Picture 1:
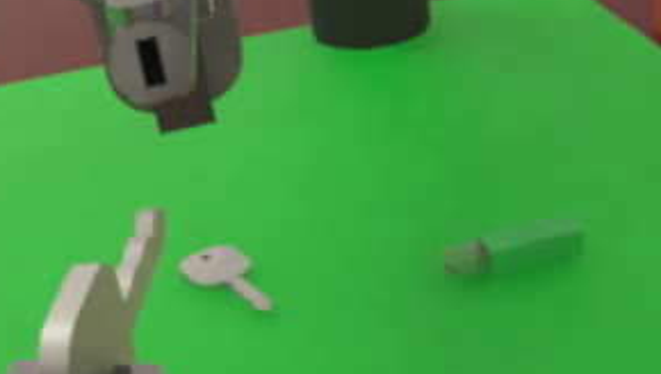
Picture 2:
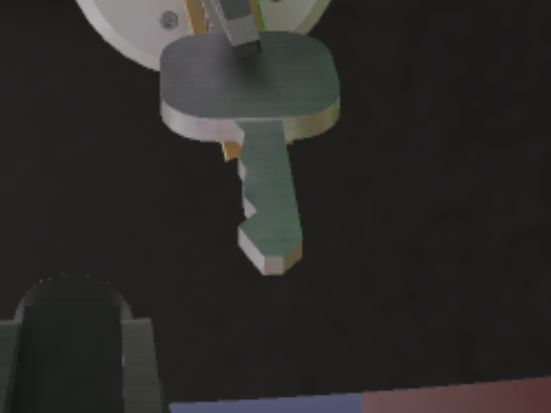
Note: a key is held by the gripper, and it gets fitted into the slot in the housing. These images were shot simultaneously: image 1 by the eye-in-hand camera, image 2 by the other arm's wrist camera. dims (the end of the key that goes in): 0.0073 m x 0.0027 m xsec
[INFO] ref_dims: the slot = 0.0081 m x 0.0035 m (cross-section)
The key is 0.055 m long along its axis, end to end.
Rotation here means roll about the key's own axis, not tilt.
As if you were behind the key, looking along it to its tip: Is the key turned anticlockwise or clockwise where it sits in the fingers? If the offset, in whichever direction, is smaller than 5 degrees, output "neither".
anticlockwise
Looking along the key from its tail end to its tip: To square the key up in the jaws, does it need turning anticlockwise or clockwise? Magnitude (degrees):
clockwise, 14 degrees
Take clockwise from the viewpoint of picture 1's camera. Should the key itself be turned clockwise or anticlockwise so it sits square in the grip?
clockwise
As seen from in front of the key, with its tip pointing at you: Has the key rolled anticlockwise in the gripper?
no
